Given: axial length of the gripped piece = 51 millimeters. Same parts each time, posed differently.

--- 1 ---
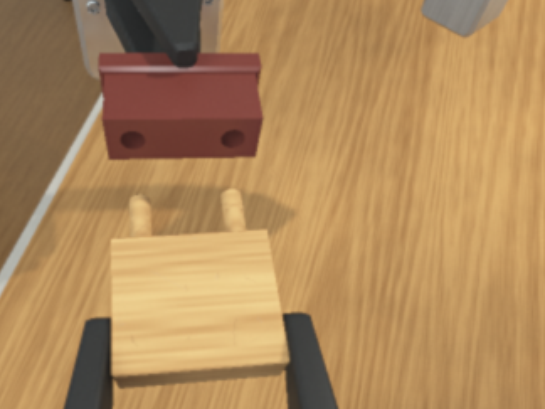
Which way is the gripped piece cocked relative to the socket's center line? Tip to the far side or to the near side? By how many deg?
near side, 3.3°
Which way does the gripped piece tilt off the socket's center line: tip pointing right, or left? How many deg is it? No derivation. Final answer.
left, 1.6°
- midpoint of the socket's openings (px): (183, 139)
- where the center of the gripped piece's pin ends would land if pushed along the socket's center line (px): (184, 184)
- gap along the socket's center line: 4 mm

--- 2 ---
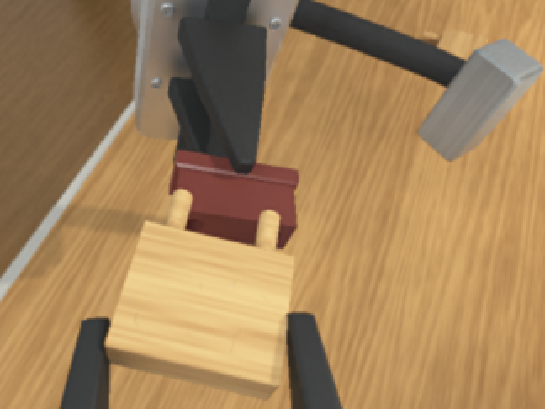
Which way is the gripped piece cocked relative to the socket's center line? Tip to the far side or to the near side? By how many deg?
far side, 1.5°
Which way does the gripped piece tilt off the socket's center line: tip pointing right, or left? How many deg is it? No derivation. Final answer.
right, 9.4°
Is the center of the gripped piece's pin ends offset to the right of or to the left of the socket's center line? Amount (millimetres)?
left, 2 mm
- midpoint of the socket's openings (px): (232, 230)
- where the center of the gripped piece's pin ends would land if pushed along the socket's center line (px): (226, 190)
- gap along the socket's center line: 5 mm

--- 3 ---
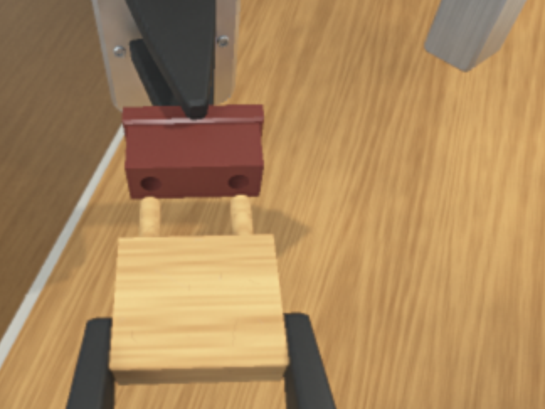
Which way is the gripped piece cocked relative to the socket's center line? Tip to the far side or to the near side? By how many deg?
0.0°
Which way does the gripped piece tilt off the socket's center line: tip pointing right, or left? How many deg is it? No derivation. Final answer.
0.0°
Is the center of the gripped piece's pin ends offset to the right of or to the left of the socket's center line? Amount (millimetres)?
0 mm
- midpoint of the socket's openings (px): (194, 183)
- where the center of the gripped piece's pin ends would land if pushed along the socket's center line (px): (194, 183)
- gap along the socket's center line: 7 mm

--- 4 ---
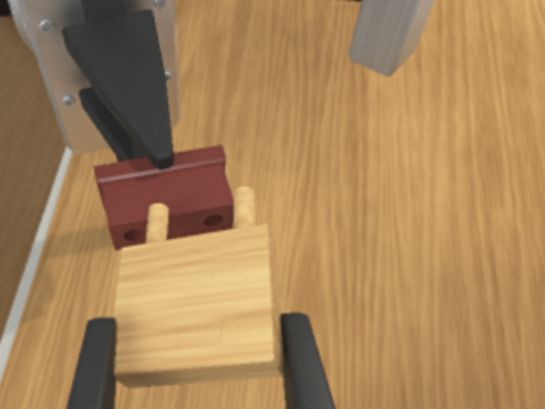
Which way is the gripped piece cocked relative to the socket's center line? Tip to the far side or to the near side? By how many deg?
far side, 2.2°
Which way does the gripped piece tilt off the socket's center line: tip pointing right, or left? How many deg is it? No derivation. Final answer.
right, 13.9°
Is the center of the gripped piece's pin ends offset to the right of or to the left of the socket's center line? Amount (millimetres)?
right, 10 mm
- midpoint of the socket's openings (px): (173, 227)
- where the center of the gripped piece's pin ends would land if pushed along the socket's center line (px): (197, 190)
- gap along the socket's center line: 4 mm

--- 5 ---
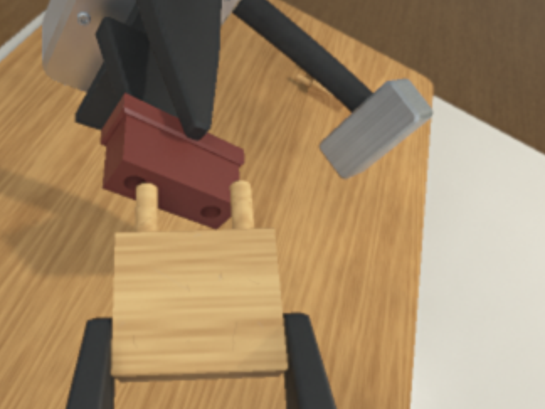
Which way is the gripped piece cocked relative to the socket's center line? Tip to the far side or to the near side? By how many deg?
near side, 10.5°
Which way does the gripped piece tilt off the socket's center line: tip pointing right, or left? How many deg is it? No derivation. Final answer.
left, 0.8°
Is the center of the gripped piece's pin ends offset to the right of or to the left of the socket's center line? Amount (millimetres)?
right, 5 mm
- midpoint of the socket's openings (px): (174, 198)
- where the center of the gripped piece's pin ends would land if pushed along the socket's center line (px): (193, 177)
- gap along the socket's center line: 3 mm

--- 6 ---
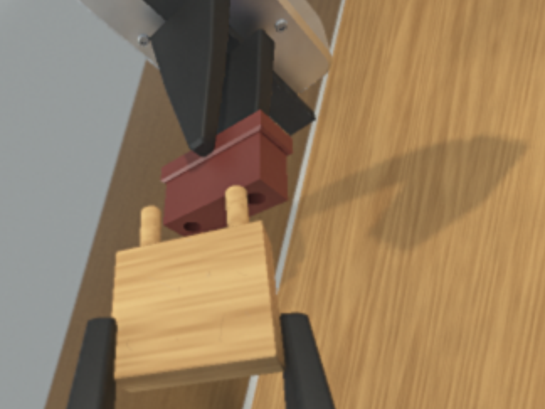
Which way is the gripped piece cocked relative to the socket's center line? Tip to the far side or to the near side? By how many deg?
far side, 4.8°
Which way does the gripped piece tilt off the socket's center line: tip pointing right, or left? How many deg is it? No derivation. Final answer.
left, 3.9°
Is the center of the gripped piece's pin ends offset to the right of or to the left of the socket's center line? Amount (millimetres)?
left, 9 mm
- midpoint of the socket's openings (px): (222, 213)
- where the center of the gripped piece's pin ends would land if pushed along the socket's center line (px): (193, 190)
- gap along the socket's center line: 4 mm

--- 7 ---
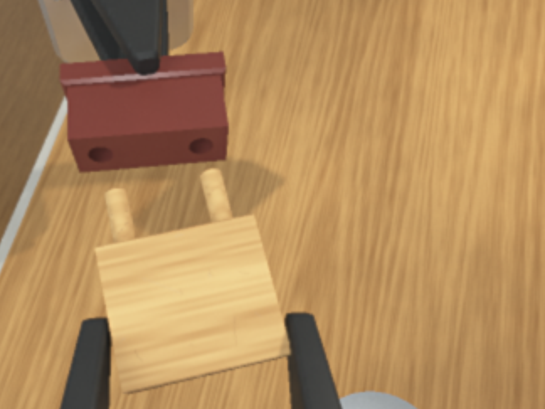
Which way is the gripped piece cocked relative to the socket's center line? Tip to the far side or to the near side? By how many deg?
near side, 9.8°
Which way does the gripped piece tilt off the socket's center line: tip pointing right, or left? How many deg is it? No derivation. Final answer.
left, 7.4°
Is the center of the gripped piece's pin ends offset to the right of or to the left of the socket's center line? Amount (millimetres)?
right, 2 mm
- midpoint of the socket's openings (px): (151, 150)
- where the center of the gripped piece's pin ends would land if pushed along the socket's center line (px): (161, 166)
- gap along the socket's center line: 5 mm

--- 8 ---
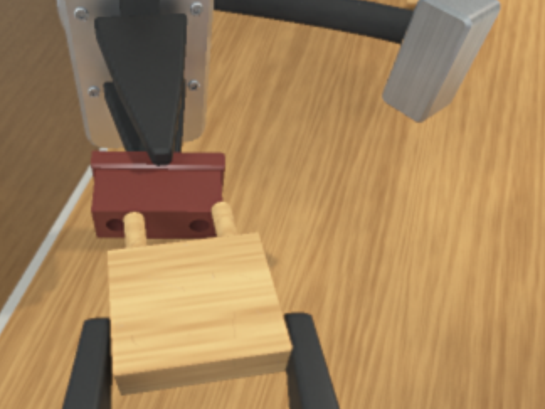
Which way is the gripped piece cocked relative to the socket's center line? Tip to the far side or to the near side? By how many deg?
far side, 5.1°
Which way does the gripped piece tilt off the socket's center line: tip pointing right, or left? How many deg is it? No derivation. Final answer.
left, 6.7°
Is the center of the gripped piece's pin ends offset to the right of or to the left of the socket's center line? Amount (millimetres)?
right, 6 mm
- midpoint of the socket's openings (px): (158, 225)
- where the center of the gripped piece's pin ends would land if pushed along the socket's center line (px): (177, 207)
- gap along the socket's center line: 2 mm
